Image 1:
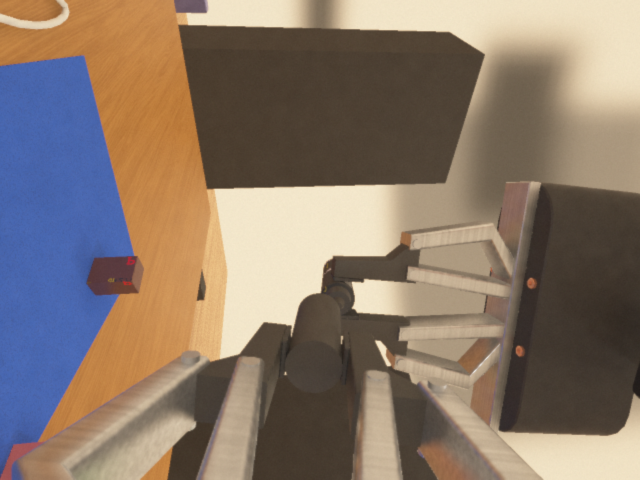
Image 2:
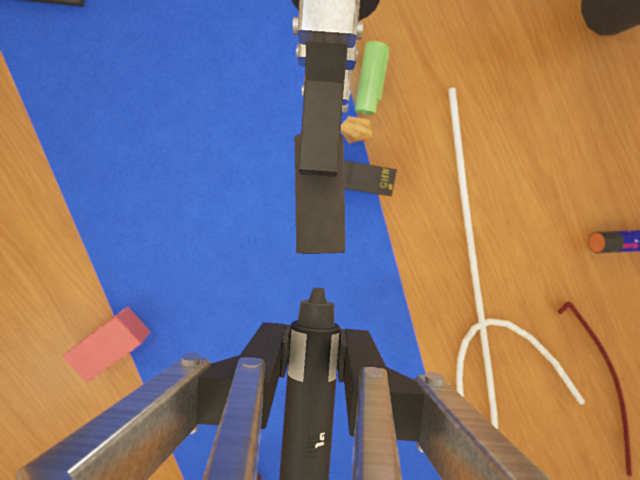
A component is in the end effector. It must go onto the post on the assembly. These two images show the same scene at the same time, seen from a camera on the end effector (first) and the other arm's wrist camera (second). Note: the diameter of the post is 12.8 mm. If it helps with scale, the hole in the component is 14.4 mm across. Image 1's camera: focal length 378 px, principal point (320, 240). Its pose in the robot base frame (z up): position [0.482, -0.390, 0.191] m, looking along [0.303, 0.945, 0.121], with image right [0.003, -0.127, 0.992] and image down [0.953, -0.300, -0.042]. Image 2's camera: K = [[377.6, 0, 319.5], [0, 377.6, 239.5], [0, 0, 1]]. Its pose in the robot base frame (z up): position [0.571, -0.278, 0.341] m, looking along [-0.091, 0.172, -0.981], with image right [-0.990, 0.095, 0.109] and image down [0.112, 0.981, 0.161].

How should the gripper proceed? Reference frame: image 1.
Swing the component's rear end 5 deg towards the camera, pivoting on its leading end. Shift the component 8.2 mm right. Then guide it straight on.
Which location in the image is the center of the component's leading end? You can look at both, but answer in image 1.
(318, 313)
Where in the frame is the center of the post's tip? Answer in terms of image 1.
(338, 306)
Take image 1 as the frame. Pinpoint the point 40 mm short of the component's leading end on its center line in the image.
(313, 364)
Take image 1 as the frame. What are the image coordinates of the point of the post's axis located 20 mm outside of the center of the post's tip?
(338, 321)
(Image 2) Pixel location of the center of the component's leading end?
(320, 252)
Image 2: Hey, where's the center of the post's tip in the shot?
(318, 288)
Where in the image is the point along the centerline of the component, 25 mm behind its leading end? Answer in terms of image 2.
(319, 183)
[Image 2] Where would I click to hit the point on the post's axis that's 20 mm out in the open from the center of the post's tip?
(323, 229)
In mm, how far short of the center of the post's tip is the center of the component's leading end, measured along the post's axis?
11.8 mm
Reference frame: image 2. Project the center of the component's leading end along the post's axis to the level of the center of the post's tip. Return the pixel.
(318, 285)
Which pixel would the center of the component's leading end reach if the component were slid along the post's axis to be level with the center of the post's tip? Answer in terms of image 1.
(319, 304)
